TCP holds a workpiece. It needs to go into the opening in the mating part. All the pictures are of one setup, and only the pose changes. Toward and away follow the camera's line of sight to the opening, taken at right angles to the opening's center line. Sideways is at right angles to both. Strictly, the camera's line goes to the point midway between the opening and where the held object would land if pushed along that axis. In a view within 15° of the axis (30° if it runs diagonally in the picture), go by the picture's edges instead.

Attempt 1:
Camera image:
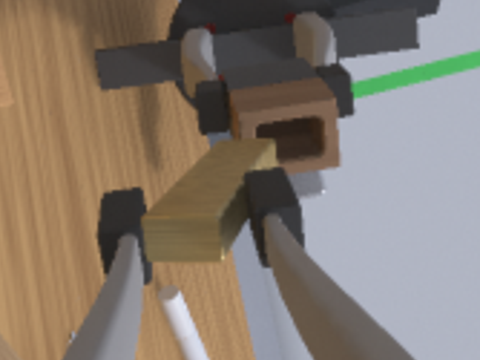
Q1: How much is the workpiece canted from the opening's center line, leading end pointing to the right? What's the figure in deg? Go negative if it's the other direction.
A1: 15
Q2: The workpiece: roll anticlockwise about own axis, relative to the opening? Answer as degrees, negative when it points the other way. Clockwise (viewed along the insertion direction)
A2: 0
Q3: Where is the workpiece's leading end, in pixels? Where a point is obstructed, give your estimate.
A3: x=247, y=155
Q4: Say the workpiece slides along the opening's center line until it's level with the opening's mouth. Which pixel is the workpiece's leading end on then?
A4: x=245, y=150

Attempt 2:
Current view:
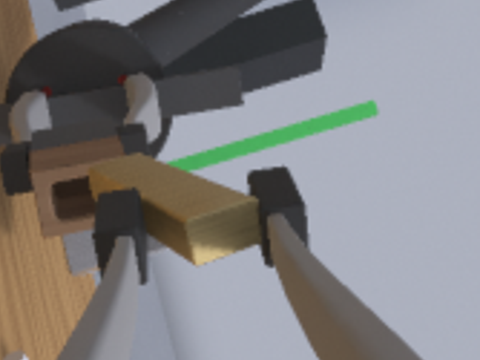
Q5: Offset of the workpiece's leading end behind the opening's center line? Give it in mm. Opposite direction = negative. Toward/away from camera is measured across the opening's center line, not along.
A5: -7.4
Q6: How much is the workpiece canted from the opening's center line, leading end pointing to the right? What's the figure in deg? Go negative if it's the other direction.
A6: -15
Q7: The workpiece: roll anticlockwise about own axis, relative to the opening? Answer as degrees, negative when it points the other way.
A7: 1
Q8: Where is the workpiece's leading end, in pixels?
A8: x=117, y=176
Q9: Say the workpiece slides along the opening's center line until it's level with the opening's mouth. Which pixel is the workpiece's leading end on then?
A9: x=113, y=163

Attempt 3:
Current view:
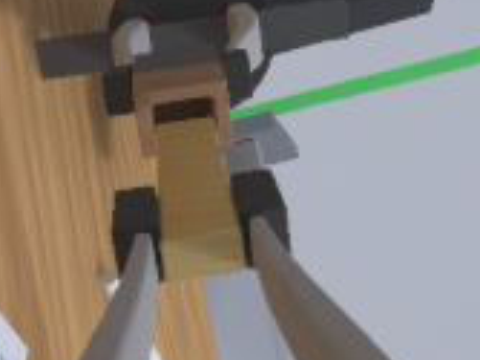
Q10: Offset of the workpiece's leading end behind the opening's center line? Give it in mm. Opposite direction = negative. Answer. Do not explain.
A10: 0.0
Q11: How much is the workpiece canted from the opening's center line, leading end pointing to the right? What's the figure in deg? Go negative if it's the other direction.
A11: 0
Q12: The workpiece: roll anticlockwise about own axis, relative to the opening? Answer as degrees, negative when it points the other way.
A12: 0
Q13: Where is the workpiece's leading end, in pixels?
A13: x=186, y=136
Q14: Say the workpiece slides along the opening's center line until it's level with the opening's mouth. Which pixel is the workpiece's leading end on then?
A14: x=183, y=119

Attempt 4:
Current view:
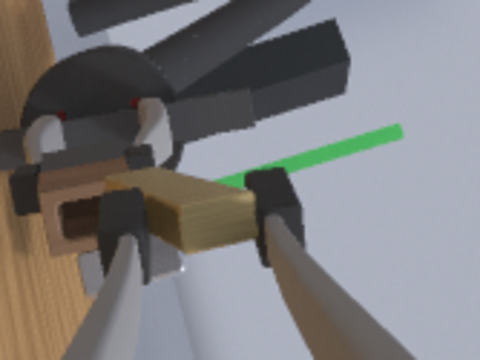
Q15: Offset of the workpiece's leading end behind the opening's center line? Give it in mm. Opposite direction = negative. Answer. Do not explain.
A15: -10.2
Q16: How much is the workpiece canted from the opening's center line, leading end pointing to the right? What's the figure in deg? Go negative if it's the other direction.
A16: -12
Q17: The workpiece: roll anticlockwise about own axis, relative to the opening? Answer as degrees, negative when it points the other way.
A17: -3
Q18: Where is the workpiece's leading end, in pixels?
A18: x=133, y=188
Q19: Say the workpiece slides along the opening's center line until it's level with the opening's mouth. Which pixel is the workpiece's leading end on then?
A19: x=129, y=173

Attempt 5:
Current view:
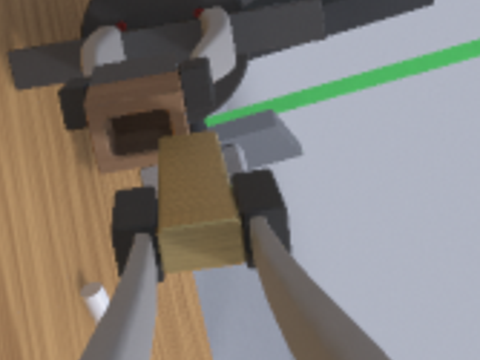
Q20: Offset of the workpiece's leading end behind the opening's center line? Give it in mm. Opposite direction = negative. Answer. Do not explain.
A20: 3.3
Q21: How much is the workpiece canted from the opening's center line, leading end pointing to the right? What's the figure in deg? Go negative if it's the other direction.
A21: 1
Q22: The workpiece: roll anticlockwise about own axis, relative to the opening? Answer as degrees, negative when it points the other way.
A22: -2
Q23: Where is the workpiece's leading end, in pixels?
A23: x=189, y=150
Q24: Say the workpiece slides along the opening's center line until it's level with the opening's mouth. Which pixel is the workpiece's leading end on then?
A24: x=188, y=142

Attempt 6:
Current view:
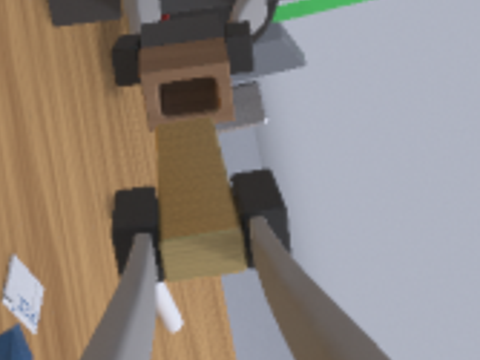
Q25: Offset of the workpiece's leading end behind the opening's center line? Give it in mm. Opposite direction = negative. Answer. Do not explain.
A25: -2.1
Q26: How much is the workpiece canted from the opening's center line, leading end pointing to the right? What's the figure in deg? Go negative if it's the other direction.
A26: -1
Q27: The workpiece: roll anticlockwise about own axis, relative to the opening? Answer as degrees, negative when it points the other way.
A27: 0
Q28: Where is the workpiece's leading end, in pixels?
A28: x=186, y=136
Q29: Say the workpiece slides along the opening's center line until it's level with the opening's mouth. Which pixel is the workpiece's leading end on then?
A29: x=182, y=91

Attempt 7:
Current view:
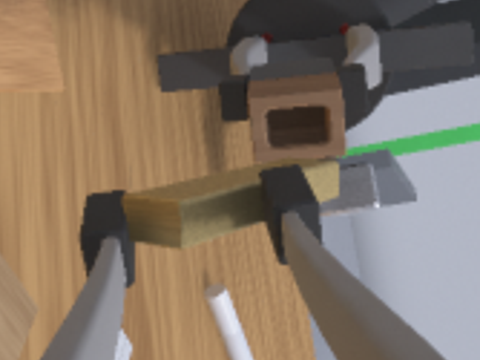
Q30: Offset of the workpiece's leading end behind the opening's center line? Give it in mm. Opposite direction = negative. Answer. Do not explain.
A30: 4.9
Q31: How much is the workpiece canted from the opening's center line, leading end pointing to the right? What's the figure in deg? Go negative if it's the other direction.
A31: 31
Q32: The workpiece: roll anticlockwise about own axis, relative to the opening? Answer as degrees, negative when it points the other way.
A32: 0
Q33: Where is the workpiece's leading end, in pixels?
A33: x=311, y=176
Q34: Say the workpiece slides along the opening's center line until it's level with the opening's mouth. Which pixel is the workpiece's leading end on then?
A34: x=307, y=143
